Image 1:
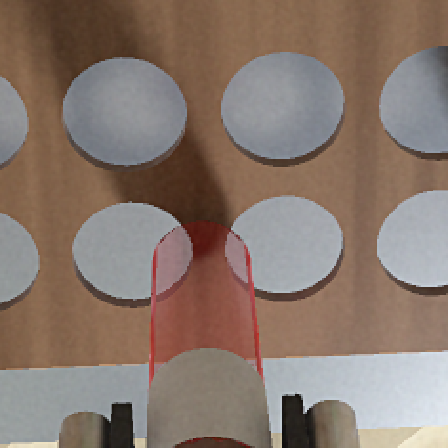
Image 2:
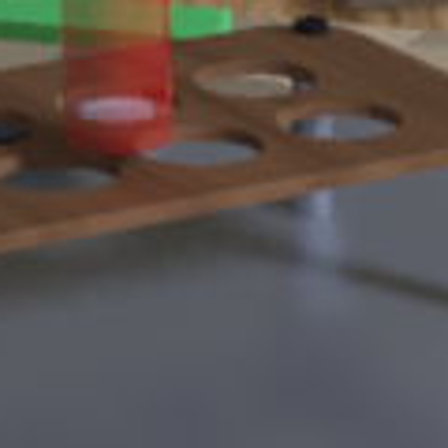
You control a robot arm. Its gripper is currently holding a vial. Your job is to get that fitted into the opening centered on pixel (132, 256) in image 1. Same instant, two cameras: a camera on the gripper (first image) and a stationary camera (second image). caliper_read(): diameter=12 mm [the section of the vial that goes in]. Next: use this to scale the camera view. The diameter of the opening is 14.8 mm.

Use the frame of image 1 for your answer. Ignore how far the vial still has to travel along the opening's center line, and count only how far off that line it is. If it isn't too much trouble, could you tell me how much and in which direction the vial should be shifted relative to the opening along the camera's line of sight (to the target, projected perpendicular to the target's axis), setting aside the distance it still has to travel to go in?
0.7 mm away from the camera

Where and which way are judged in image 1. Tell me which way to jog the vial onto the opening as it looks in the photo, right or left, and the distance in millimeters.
Left, 8.4 millimeters

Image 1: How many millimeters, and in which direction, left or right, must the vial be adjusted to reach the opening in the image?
8.4 mm, left

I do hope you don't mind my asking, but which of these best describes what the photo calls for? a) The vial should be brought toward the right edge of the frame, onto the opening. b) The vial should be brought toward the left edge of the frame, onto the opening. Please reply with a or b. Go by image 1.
b
